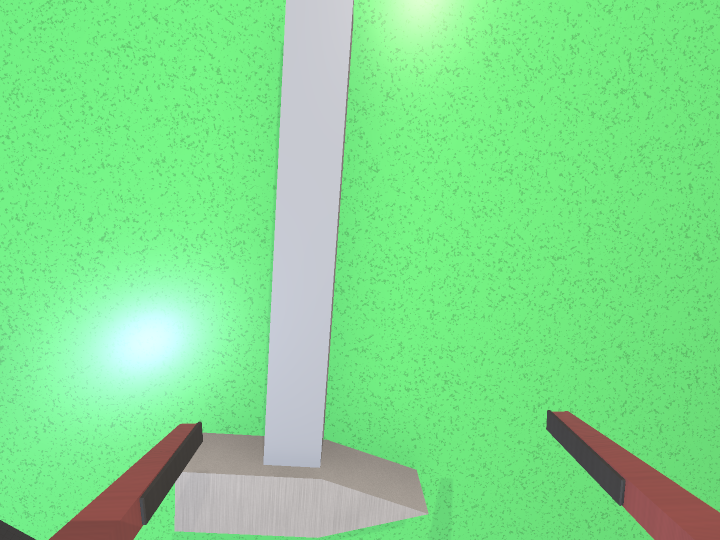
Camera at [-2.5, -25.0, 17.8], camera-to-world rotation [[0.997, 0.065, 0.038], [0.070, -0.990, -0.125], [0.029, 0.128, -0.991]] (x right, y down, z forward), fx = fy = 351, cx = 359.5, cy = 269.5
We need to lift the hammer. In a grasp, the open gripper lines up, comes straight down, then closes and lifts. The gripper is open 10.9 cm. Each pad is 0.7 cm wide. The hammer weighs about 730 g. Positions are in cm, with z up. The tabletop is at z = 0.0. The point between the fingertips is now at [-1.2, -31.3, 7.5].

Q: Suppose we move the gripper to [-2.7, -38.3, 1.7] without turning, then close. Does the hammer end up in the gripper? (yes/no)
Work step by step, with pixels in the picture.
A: Open fingertips: [218, 493] and [435, 484]
Their height above the table: 1.7 cm
Way in: a finger hits the hammer at [207, 520].
Answer: no
